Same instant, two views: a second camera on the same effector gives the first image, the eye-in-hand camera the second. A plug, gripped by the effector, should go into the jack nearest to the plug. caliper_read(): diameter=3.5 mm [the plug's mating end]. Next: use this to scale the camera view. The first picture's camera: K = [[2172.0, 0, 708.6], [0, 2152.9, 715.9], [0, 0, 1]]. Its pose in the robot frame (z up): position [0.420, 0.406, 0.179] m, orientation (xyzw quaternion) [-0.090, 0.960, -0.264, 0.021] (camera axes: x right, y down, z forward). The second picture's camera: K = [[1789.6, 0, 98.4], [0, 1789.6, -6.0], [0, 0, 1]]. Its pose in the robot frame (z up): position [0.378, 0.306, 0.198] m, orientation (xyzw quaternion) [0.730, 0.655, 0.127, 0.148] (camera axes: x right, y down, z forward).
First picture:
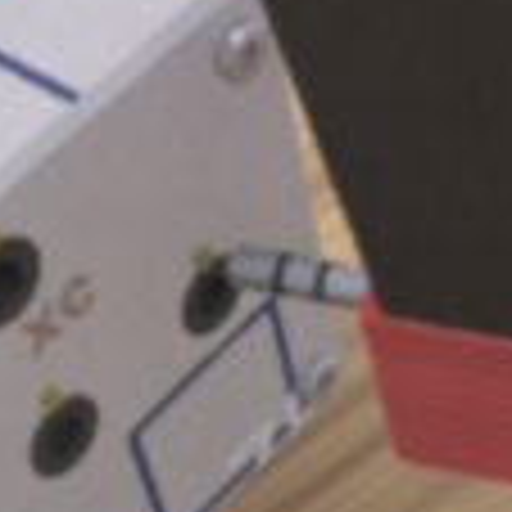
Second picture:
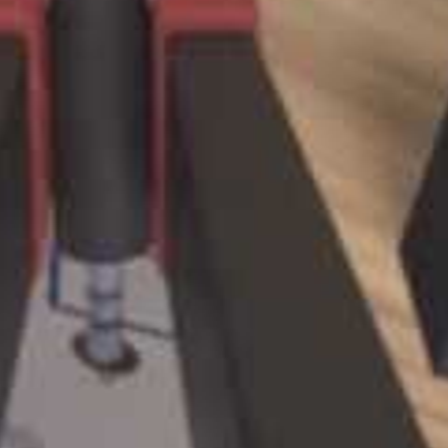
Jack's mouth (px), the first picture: (212, 295)
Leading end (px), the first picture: (233, 264)
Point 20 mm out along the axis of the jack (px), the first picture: (404, 401)
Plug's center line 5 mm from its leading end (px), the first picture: (291, 275)
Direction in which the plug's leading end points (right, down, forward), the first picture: [-0.96, -0.21, 0.18]
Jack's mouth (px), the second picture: (105, 352)
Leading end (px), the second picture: (105, 355)
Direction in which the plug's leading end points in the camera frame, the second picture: [0.02, 0.90, 0.43]
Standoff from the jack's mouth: 2.6 mm
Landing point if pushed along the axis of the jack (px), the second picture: (98, 376)
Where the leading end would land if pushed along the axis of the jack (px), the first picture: (208, 250)
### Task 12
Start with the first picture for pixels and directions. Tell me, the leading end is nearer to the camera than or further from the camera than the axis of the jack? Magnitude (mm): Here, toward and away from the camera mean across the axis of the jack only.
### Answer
Nearer, 3.6 mm
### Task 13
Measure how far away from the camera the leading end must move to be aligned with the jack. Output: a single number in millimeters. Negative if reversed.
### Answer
+3.6
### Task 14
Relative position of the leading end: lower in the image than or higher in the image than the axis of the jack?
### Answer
Higher
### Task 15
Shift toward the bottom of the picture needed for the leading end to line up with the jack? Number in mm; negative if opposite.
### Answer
+3.0
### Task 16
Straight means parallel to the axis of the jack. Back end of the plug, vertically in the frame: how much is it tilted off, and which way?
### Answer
17°, up
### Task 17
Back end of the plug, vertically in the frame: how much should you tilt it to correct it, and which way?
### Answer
17°, down
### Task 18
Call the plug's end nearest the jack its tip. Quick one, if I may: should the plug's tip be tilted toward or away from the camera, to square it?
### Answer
Away
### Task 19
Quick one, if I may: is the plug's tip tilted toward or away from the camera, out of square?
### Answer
Toward
